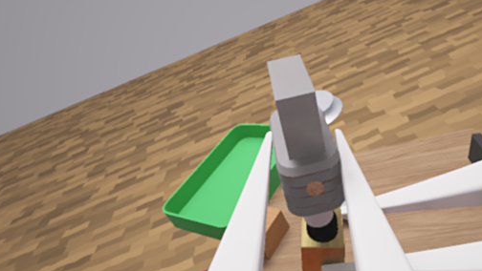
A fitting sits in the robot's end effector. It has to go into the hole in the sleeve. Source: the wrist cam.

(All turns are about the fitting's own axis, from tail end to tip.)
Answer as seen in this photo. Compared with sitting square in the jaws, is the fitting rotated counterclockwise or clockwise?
counterclockwise
